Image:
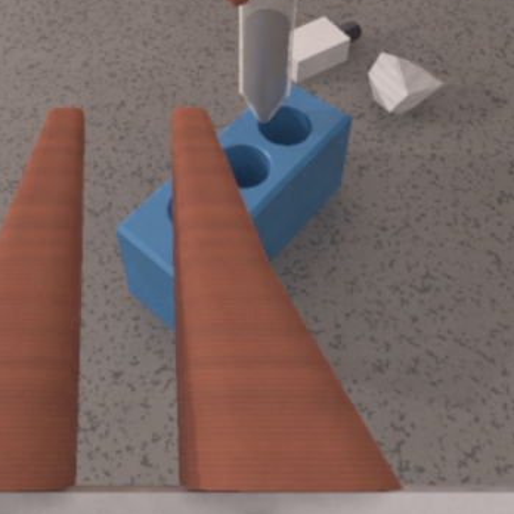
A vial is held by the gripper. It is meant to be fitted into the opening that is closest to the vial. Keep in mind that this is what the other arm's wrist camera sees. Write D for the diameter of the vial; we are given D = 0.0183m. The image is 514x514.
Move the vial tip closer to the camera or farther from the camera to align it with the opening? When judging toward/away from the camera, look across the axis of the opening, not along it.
Closer
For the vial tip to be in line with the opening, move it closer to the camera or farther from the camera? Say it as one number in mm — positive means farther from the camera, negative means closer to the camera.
-2.1
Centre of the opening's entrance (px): (285, 124)
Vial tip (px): (263, 118)
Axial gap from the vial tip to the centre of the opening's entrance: 0.2 mm
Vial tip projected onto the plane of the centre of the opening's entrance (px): (263, 118)
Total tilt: 0°
